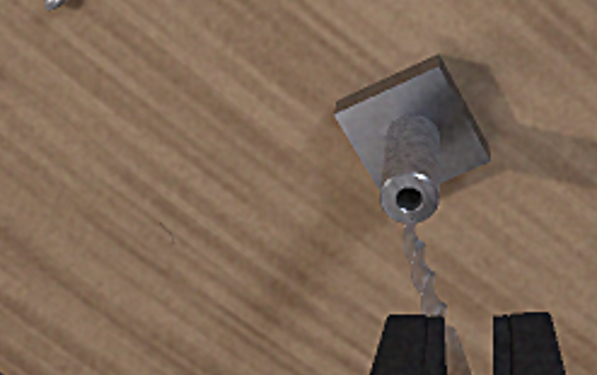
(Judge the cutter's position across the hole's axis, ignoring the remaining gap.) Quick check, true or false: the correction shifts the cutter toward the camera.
True
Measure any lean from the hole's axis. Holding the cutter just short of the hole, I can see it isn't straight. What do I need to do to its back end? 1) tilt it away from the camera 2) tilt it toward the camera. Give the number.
1
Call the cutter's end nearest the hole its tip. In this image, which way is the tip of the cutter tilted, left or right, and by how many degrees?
Left, 9.6 degrees
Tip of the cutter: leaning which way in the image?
Left
